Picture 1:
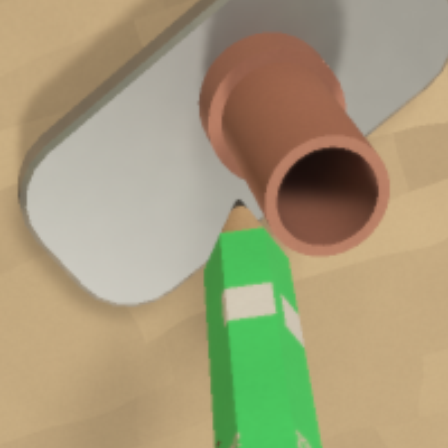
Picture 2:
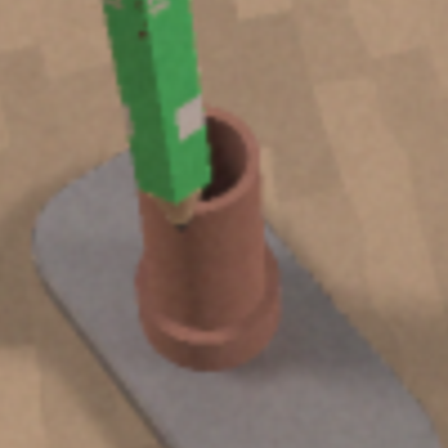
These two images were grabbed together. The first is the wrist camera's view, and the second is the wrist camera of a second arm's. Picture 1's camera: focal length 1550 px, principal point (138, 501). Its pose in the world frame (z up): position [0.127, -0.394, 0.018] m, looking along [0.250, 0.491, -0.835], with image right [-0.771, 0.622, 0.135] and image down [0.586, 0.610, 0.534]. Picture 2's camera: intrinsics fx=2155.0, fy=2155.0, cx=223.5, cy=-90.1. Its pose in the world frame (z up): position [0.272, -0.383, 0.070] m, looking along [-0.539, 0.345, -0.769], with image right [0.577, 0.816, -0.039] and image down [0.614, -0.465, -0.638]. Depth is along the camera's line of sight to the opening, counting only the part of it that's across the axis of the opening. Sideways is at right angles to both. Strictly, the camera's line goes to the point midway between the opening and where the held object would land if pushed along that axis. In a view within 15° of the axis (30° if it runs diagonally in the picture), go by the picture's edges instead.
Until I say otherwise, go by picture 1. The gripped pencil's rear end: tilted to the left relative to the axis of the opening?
Yes
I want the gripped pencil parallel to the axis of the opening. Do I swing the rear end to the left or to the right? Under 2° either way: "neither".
Right
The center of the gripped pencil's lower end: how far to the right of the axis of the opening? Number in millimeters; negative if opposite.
-10.3
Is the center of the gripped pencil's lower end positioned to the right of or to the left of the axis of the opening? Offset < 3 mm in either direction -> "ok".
Left
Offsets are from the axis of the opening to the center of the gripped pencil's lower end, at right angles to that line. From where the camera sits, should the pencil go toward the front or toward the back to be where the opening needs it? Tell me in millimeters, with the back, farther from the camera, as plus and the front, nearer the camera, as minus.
+7.1 mm
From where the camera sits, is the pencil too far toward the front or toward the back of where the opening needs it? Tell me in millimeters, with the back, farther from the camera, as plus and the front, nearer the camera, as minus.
-7.1 mm
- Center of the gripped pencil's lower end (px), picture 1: (238, 203)
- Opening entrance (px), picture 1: (327, 197)
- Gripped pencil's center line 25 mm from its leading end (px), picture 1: (248, 285)
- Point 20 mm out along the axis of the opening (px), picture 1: (366, 258)
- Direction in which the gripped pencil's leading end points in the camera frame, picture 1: [0.01, -0.54, 0.84]
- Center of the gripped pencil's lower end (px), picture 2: (182, 228)
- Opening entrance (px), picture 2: (196, 158)
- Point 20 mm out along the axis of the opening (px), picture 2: (189, 70)
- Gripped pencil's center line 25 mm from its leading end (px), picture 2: (169, 145)
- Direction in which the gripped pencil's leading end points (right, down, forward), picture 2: [0.04, 0.52, 0.85]
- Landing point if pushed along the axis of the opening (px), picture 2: (183, 239)
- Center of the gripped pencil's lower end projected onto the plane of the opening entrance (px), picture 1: (234, 195)
